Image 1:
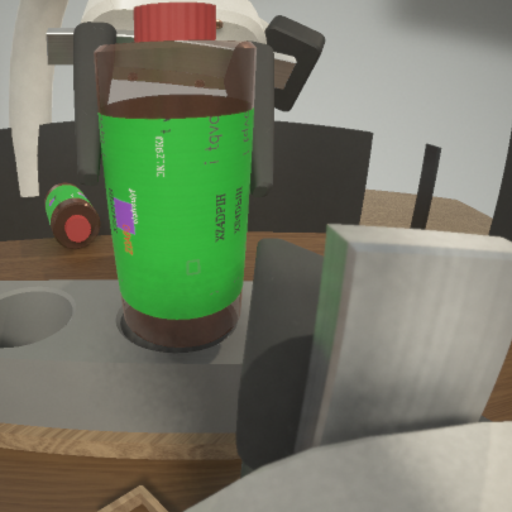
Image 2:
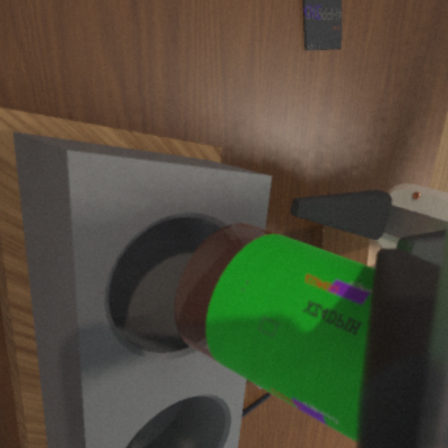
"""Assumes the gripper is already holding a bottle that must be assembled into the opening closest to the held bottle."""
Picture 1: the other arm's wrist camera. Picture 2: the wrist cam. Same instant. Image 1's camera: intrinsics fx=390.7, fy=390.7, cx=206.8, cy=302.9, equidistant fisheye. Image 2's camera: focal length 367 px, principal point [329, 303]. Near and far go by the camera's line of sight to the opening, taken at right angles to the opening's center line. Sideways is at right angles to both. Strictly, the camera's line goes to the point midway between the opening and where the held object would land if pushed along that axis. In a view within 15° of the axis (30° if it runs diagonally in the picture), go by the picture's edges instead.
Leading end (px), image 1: [182, 309]
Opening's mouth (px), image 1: [176, 315]
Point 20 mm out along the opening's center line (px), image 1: [176, 278]
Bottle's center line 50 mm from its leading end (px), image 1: [178, 205]
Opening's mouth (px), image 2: [187, 289]
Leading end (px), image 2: [227, 287]
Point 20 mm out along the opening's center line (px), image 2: [220, 308]
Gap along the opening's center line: 0.99 cm
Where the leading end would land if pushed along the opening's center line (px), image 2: [211, 279]
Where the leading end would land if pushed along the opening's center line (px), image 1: [182, 328]
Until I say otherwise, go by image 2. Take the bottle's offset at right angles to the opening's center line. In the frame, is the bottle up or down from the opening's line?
It's up from the line in the frame.
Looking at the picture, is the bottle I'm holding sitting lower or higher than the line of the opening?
higher
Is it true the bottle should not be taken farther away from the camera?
Yes
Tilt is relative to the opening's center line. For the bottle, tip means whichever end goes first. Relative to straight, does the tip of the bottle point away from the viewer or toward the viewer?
toward
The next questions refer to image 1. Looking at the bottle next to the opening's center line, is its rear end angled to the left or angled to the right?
Left
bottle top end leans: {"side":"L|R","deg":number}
{"side":"L","deg":2}
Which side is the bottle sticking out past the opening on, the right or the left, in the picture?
right
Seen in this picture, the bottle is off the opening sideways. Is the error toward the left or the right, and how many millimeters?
Toward the right, 2.6 mm
